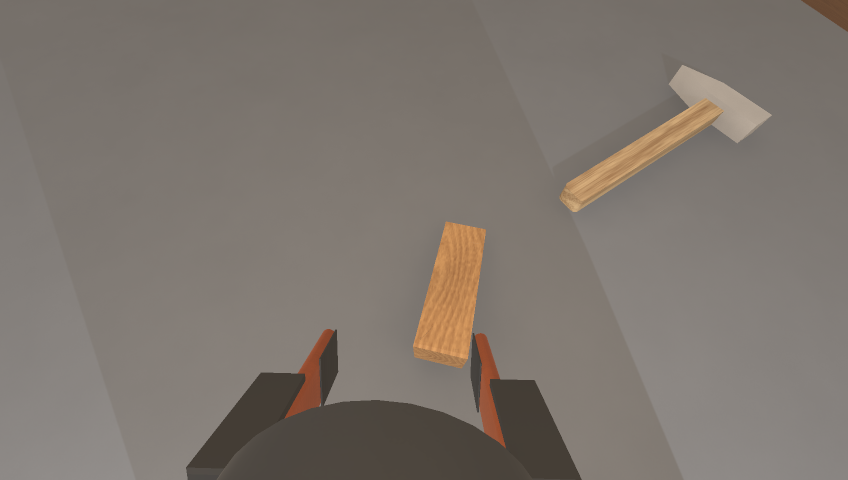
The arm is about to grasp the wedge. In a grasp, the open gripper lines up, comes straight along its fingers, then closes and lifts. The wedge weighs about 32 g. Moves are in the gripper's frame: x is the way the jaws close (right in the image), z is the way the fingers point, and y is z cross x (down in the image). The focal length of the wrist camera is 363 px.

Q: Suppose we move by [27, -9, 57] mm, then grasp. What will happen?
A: It's held firmly, and lifts cleanly.
